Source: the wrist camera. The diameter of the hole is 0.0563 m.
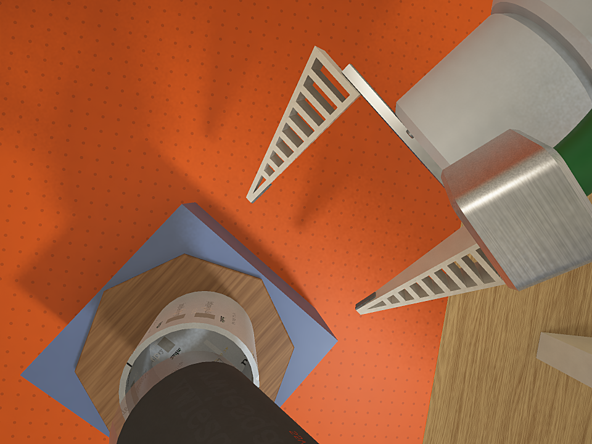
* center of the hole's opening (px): (191, 389)
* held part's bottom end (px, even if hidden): (181, 414)
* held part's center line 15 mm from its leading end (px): (194, 434)
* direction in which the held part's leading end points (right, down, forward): [-0.59, -0.07, 0.80]
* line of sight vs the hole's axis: 30 degrees
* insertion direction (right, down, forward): [-0.17, -0.06, 0.98]
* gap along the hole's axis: 11.6 mm
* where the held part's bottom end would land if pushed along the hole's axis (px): (185, 398)
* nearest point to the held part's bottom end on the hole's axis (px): (187, 404)
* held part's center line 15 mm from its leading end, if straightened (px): (175, 438)
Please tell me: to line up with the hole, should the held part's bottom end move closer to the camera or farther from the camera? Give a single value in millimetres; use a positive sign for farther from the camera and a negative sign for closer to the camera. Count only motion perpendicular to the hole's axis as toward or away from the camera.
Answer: -4.7
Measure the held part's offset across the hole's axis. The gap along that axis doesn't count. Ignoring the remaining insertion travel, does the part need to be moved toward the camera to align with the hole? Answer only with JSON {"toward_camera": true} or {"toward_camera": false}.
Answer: {"toward_camera": true}
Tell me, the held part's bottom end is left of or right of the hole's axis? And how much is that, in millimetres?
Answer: left, 1.4 mm
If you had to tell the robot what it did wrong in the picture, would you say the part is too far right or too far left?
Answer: I'd say it's too far left.
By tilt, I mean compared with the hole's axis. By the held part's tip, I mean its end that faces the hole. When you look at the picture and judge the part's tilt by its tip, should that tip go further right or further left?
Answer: The tip should go further right.
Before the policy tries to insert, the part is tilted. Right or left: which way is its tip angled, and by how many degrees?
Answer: Left, 26 degrees
